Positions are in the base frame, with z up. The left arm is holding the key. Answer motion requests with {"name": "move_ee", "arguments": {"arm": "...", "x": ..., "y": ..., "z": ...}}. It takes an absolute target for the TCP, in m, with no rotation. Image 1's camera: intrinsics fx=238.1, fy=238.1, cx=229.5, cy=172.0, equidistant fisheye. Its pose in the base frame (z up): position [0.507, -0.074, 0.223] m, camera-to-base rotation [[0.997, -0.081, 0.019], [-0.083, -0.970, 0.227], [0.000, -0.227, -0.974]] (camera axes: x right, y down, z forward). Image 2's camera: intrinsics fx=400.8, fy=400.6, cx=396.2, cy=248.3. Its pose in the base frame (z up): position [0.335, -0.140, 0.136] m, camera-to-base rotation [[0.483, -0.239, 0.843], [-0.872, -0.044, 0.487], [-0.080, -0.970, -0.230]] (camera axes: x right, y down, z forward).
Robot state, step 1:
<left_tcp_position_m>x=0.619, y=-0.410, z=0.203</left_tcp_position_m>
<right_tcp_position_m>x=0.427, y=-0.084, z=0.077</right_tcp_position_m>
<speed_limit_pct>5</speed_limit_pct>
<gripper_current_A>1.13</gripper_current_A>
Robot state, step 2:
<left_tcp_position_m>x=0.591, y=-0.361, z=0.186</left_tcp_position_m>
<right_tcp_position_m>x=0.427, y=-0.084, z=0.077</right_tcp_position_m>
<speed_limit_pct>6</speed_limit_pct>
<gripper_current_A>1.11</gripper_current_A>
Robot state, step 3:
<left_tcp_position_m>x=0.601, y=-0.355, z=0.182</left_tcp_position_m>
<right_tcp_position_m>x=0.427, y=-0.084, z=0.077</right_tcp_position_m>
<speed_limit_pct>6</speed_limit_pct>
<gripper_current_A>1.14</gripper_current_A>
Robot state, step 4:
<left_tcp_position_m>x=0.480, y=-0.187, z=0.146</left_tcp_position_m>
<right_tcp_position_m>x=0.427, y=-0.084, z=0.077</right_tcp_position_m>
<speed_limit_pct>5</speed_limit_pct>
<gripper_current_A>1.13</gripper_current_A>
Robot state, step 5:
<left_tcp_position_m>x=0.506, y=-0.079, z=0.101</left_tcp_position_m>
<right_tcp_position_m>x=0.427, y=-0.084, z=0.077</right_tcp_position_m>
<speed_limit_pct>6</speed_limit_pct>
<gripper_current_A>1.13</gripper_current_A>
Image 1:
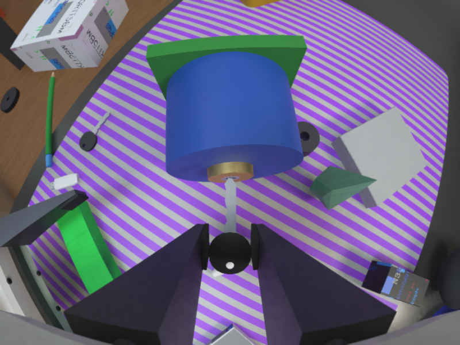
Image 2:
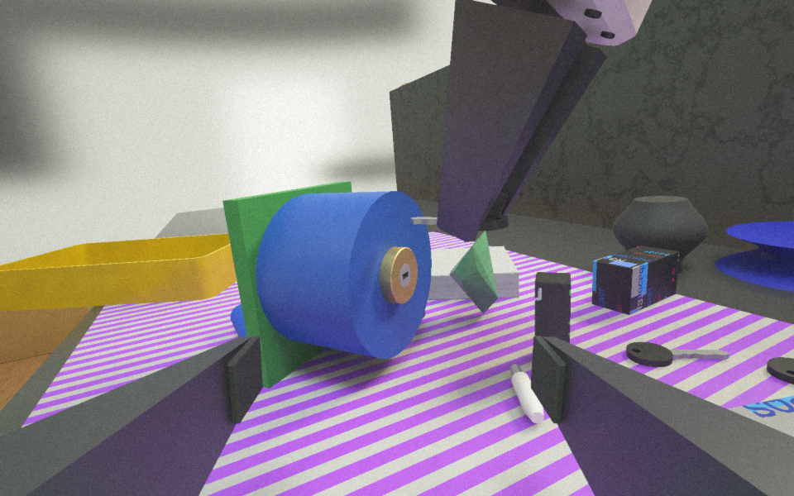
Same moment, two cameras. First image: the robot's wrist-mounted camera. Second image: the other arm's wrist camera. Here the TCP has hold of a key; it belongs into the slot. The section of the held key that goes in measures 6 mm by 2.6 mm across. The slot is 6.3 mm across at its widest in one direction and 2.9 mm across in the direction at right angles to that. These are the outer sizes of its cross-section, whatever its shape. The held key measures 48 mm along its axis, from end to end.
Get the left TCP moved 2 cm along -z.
{"name": "move_ee", "arguments": {"arm": "left", "x": 0.506, "y": -0.079, "z": 0.081}}
